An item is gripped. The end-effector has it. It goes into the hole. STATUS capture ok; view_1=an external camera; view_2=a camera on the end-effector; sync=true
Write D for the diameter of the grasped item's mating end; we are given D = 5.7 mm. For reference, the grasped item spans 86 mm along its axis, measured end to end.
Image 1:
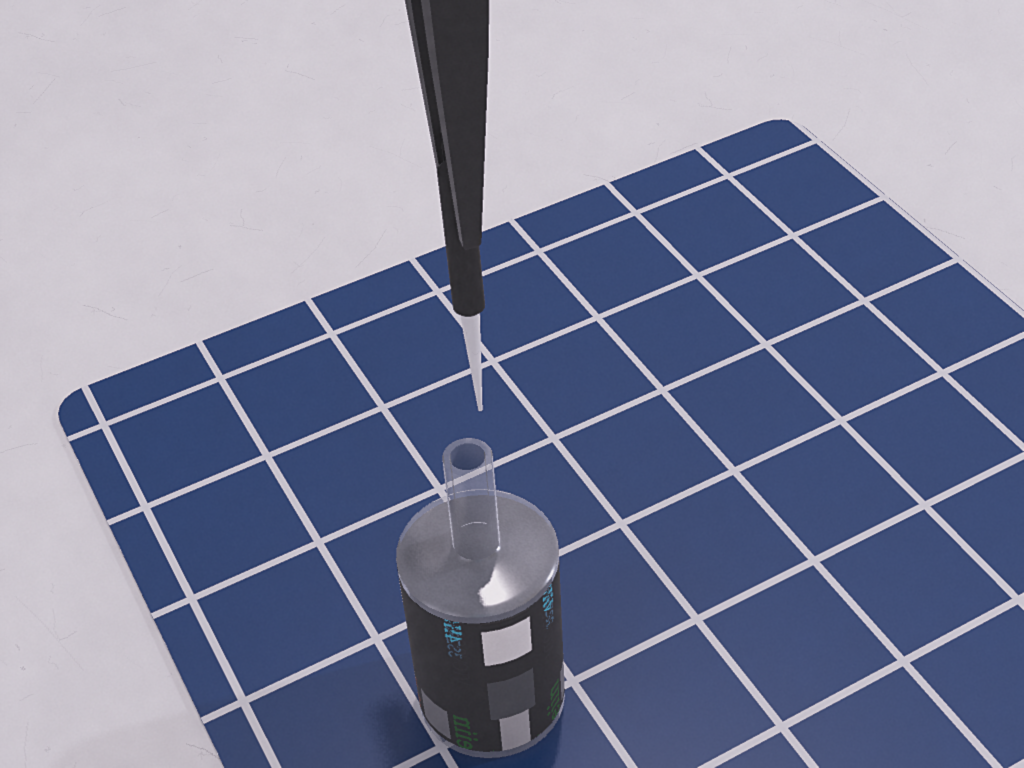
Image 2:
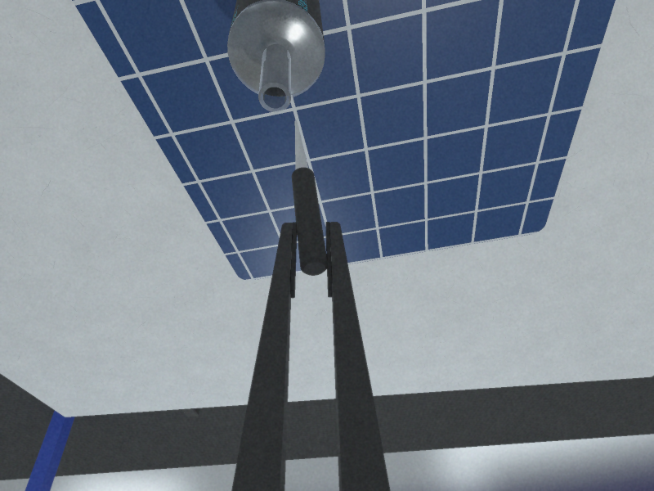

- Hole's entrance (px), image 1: (467, 456)
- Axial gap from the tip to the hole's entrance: 8 mm
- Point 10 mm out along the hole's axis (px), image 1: (465, 433)
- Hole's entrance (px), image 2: (274, 97)

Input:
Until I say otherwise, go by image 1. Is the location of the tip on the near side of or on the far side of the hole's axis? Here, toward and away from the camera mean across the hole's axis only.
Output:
Far side

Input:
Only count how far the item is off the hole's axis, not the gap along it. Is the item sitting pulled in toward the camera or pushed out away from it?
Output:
Pushed out away from the camera, 11 mm.

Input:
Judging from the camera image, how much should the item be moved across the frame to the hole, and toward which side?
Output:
5 mm toward the left

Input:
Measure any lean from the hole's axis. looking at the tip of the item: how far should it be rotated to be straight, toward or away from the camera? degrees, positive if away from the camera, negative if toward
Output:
+3°

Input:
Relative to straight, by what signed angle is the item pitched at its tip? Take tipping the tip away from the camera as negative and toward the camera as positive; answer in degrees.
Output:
+3°
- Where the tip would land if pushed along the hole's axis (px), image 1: (482, 428)
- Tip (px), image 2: (296, 121)
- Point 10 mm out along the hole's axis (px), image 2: (274, 109)
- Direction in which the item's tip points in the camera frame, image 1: [0.07, 0.74, 0.67]
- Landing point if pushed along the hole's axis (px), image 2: (295, 111)
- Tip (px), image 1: (480, 409)
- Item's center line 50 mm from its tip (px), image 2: (305, 194)

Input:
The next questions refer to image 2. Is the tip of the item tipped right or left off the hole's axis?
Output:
Left

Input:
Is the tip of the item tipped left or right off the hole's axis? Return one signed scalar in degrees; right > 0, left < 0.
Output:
-3
